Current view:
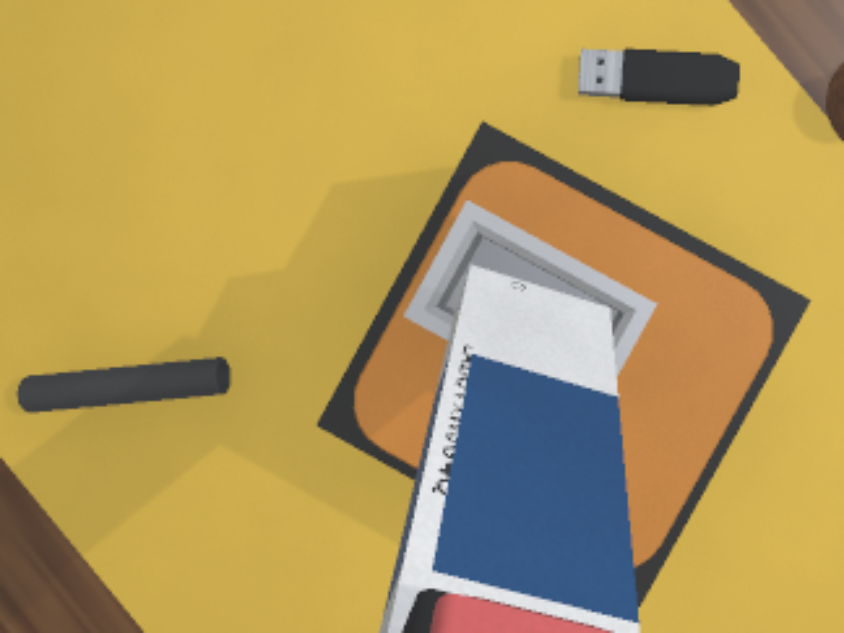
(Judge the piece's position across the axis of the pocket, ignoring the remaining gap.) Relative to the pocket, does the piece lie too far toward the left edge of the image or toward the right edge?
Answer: It lies too far toward the right edge.

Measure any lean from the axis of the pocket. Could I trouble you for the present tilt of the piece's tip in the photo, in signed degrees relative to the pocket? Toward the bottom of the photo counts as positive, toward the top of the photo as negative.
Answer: -31°

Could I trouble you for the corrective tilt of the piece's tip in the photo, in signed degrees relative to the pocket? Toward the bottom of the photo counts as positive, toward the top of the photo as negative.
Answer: +31°

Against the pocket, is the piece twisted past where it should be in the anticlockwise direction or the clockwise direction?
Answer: anticlockwise

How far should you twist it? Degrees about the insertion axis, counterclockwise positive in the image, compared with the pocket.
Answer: -9
